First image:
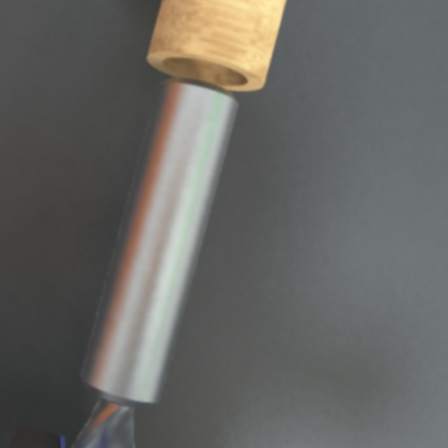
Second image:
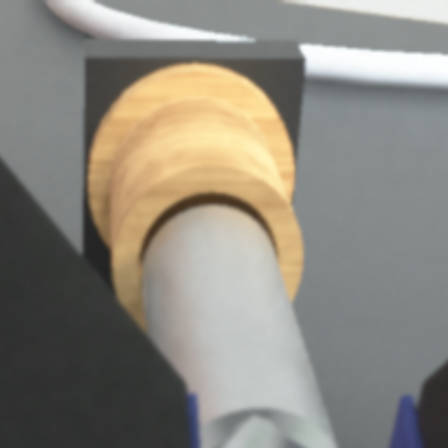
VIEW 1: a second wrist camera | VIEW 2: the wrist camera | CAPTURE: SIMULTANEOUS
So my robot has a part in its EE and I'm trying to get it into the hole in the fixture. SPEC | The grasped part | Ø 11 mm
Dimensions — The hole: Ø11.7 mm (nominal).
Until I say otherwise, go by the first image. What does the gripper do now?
It's lined up and straight, so guide it straight in.
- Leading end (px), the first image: (199, 87)
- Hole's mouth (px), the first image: (204, 72)
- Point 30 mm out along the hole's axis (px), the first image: (146, 289)
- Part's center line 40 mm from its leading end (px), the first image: (122, 380)
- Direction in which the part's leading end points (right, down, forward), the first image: [0.26, -0.97, 0.03]
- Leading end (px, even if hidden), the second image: (208, 270)
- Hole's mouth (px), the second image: (207, 264)
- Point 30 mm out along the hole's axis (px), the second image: (237, 409)
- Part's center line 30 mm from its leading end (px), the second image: (238, 420)
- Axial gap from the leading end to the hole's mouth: 2.3 mm
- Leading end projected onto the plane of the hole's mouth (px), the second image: (206, 261)
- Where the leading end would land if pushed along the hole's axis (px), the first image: (204, 71)
